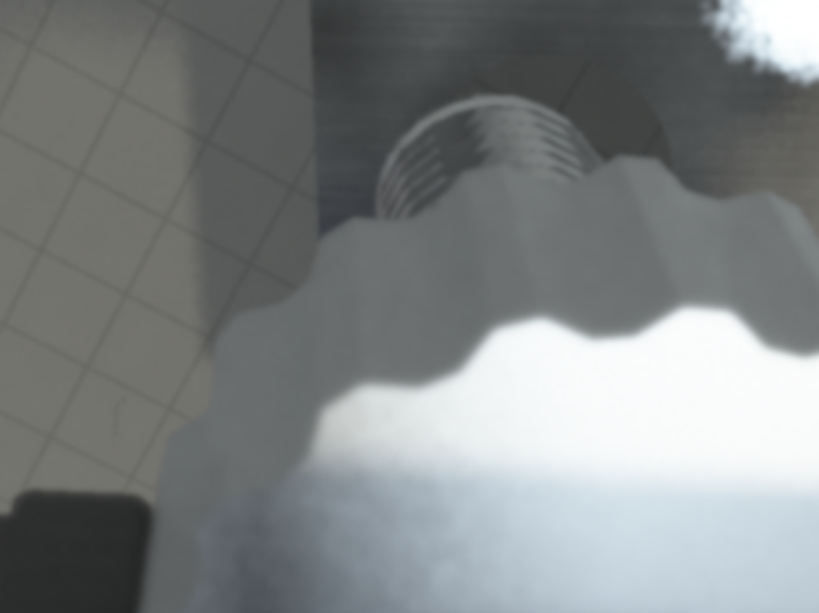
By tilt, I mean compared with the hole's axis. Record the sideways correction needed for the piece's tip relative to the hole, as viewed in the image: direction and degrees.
Right, 7.8°

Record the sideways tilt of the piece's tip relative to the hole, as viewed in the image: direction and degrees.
Left, 7.8°

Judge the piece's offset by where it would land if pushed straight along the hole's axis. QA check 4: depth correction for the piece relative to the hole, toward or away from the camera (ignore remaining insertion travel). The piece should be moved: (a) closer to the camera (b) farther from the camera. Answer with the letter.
a

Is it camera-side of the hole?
No.

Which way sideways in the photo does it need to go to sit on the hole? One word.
right

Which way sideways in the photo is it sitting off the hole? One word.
left
